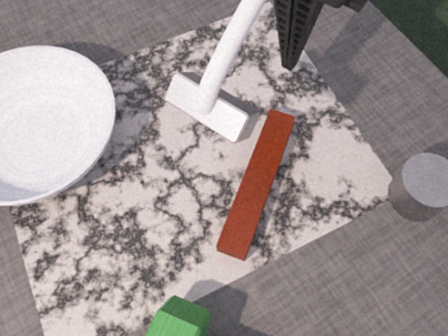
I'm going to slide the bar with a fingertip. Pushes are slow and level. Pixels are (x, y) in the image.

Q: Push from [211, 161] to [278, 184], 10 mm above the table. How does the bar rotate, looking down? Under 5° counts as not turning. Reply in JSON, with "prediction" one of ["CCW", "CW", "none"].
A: {"prediction": "CW"}
